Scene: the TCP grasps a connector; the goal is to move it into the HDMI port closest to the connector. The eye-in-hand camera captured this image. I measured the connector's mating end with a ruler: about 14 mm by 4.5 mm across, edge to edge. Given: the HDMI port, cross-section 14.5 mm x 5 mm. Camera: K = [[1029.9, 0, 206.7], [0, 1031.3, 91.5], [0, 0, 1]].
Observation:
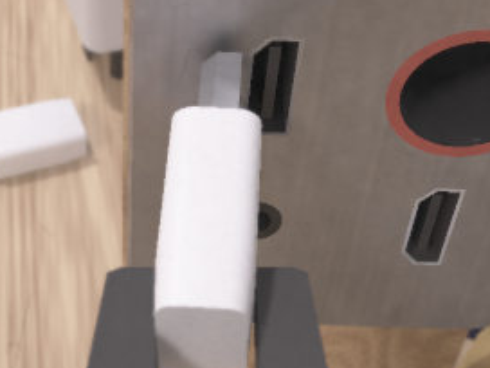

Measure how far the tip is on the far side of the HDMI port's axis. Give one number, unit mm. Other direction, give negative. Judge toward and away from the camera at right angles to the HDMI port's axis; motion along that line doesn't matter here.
-0.7
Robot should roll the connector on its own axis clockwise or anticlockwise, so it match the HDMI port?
clockwise
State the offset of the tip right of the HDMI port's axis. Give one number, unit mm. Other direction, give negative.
-5.8
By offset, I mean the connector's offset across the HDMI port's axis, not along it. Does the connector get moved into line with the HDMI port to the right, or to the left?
right
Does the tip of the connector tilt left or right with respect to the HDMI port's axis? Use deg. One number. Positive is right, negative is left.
4
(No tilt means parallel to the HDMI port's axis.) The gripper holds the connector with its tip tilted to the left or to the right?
The tip is tilted to the right.
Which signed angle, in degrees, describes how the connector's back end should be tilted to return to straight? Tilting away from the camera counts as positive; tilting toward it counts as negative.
-7°
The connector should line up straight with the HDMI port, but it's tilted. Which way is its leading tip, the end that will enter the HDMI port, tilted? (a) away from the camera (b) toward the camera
b
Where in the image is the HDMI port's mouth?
[271, 88]
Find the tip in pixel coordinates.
[221, 91]
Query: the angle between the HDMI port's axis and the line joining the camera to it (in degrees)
42
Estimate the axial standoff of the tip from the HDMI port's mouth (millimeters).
1.0
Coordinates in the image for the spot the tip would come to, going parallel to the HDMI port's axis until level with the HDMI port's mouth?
[221, 85]
